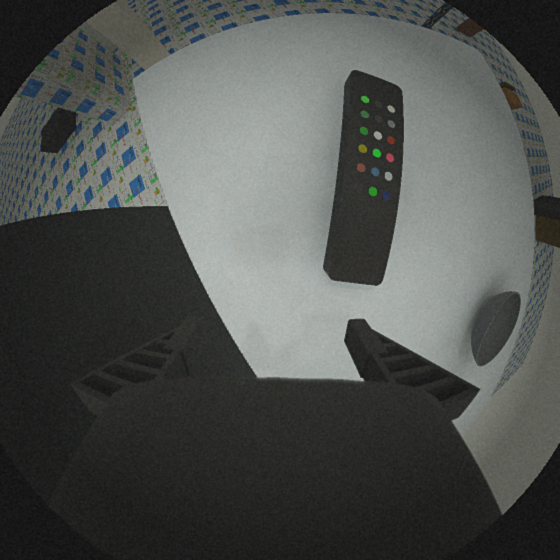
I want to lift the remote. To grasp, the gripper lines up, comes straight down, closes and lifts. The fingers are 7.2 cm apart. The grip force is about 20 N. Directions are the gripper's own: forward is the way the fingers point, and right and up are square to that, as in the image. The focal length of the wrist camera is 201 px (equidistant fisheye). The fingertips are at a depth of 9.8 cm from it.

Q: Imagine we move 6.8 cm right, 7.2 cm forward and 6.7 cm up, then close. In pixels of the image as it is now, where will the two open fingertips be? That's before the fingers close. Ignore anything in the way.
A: [319, 201] and [399, 211]

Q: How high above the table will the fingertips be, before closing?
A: 0.7 cm

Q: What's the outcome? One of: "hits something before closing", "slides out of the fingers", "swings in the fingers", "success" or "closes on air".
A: success

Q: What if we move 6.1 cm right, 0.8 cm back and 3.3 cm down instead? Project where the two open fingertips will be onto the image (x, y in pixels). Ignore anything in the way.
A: [320, 386] and [421, 371]

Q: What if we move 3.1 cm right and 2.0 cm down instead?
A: [266, 361] and [385, 355]

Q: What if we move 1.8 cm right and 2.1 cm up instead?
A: [237, 291] and [384, 293]

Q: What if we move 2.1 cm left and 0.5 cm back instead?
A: [168, 330] and [307, 337]

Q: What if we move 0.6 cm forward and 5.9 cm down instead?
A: [223, 392] and [326, 394]

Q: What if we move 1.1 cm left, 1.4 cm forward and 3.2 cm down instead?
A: [204, 356] and [314, 360]

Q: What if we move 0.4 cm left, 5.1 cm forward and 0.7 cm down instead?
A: [223, 299] and [319, 301]

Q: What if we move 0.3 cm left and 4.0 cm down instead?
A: [213, 380] and [328, 382]
